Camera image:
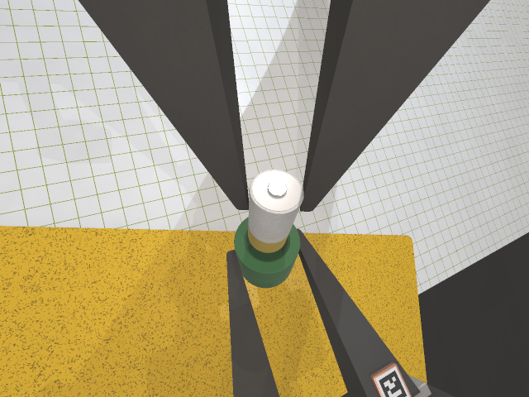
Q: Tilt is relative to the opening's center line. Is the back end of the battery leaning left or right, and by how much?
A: Right, 3°
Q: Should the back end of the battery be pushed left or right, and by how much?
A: Left, 3°
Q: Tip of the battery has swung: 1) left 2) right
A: 1
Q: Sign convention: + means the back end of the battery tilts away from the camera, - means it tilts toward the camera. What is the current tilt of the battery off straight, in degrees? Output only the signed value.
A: -2
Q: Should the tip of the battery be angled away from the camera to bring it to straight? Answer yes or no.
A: no
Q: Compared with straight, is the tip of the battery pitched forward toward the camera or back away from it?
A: The tip is pitched back away from the camera.
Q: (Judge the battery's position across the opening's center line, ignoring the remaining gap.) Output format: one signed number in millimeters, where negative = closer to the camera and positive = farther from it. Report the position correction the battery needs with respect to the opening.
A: -2.3
